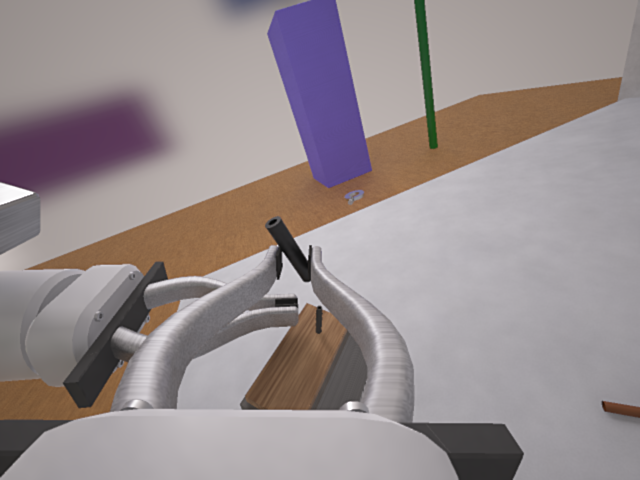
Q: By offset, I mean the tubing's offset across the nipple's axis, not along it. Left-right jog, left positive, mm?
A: -6.3 mm

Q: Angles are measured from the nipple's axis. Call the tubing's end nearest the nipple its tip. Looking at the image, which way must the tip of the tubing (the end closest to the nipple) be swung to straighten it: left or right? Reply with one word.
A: left

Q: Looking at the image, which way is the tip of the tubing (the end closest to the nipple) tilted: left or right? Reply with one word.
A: right

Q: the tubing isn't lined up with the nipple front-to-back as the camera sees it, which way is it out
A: back, away from the camera
